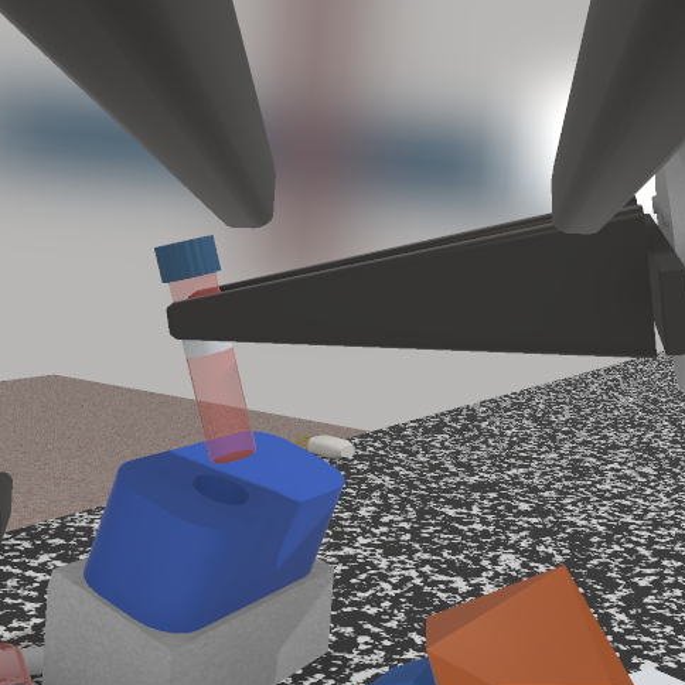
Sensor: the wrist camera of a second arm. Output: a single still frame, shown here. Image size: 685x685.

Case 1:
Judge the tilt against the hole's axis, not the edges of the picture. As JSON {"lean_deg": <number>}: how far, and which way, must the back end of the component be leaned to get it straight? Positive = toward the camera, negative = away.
{"lean_deg": 8}
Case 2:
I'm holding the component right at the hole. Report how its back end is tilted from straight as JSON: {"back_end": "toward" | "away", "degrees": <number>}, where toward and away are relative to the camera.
{"back_end": "away", "degrees": 8}
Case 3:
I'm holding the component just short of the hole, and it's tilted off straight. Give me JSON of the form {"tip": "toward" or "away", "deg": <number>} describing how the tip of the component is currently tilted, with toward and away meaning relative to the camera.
{"tip": "toward", "deg": 8}
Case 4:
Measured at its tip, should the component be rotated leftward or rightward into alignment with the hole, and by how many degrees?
Leftward, 32°
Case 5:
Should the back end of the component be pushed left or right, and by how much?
Right, 32°
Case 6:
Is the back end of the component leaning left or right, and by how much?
Left, 32°
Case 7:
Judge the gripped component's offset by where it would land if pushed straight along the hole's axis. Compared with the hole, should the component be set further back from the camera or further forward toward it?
Further forward
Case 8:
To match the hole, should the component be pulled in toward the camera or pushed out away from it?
Pulled in
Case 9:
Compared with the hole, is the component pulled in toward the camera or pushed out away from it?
Pushed out
